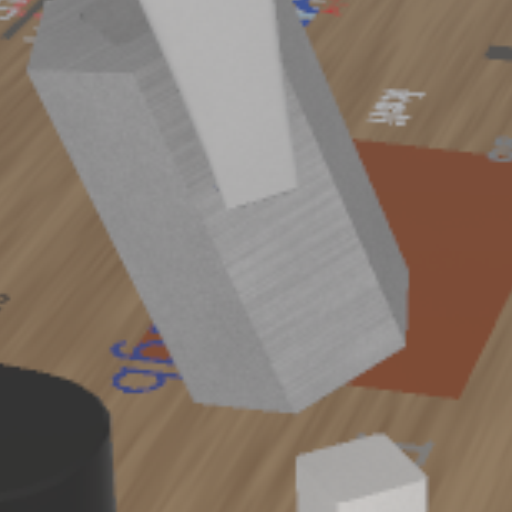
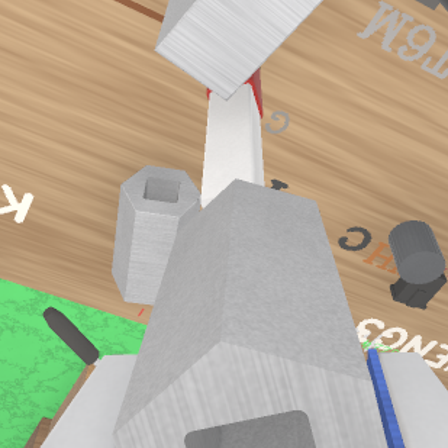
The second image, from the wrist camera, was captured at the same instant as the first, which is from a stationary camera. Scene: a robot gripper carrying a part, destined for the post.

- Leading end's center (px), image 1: (303, 338)
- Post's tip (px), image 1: (361, 467)
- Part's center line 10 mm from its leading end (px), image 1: (274, 275)
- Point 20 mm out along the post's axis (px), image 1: (359, 329)
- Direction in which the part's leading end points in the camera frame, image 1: [0.31, 0.77, 0.56]
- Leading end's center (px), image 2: (255, 253)
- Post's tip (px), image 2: (234, 215)
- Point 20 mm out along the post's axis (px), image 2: (234, 287)
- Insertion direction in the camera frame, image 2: [0.00, -0.51, 0.86]
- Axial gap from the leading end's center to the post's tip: 17.2 mm
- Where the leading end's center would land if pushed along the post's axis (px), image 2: (253, 194)
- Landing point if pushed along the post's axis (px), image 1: (306, 456)

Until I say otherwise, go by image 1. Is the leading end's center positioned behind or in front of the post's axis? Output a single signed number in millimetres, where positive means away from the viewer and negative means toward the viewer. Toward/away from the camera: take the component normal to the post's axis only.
3.0

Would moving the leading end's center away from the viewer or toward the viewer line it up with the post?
Toward

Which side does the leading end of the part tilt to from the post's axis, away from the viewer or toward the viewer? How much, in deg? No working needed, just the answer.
6° away

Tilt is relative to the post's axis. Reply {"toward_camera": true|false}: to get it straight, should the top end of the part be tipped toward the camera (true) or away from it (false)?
{"toward_camera": false}

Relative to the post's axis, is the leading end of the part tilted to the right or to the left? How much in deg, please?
20° right

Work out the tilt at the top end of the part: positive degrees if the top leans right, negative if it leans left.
-20°

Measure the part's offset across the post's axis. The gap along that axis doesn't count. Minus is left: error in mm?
-6.9 mm

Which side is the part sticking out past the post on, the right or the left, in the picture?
left
